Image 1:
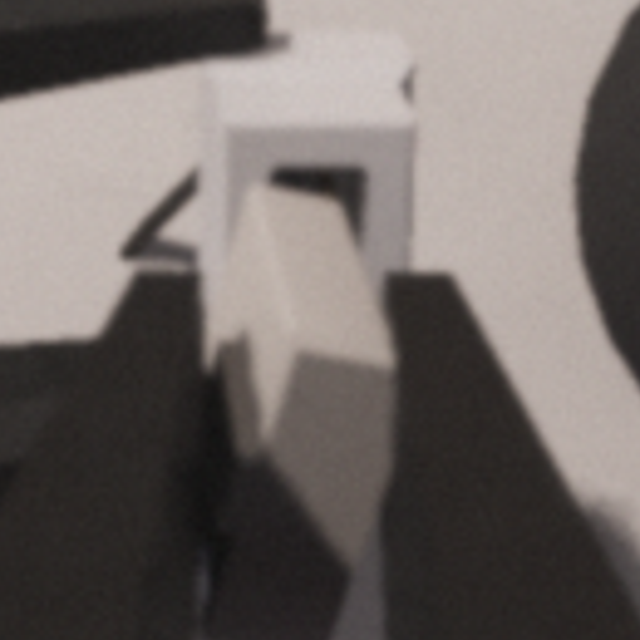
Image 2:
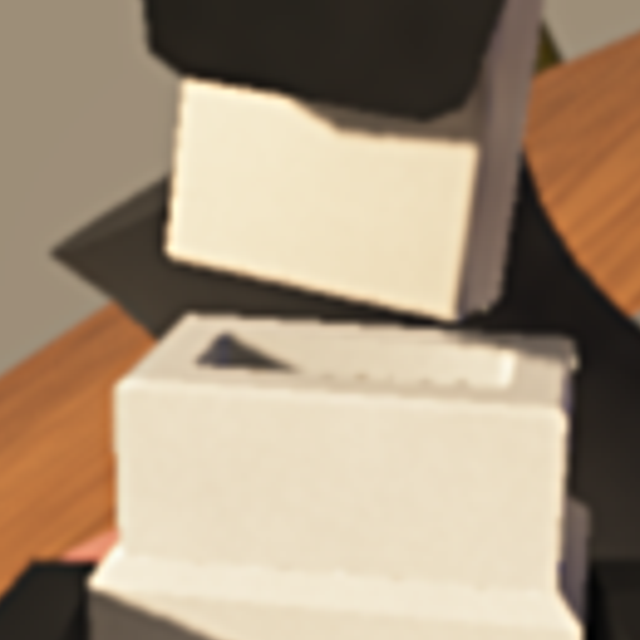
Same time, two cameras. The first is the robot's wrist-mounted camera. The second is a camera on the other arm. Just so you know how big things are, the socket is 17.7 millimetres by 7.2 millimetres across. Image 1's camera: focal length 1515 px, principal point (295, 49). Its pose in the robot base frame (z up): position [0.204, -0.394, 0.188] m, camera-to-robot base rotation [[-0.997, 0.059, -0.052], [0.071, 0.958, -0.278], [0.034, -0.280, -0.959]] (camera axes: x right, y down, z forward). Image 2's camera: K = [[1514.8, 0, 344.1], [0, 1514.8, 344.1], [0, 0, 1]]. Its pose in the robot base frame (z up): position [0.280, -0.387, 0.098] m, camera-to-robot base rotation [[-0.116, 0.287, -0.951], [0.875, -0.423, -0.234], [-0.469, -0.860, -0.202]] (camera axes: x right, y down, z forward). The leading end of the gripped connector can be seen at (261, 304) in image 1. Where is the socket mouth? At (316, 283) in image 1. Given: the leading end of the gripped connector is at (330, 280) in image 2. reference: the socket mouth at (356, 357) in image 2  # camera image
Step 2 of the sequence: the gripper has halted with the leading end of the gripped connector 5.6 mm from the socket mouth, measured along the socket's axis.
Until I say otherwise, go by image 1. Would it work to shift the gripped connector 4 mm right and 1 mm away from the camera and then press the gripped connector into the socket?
Not yet. Tilt the gripped connector's tail end 3 deg left and 7 deg toward the camera, pivoting on its leading end. Roll it 15 deg counterclockwise, as seen from its tail end. Then make that move, and push it straight in.
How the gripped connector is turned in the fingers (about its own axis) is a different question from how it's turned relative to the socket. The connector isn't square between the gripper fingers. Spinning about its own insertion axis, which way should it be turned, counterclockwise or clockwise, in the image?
counterclockwise
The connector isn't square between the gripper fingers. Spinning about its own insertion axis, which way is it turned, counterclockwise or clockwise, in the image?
clockwise
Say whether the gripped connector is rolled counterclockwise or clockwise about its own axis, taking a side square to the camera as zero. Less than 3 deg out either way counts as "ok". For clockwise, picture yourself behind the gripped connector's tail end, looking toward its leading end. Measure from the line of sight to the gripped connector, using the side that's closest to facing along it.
Clockwise
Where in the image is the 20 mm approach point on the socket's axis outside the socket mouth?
(343, 409)
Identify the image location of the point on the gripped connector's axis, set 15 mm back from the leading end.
(290, 426)
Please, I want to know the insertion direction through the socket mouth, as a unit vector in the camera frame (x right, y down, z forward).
[-0.06, -0.22, 0.97]
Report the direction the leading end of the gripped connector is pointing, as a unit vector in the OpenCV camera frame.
[-0.13, -0.32, 0.94]
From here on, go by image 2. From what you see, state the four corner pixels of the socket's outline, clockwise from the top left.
(221, 331), (515, 349), (507, 387), (189, 366)
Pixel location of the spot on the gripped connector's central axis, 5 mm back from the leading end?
(342, 187)
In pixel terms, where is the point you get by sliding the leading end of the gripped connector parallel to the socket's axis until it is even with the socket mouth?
(329, 379)
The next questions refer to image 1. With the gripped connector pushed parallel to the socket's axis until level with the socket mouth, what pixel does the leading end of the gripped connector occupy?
(258, 274)
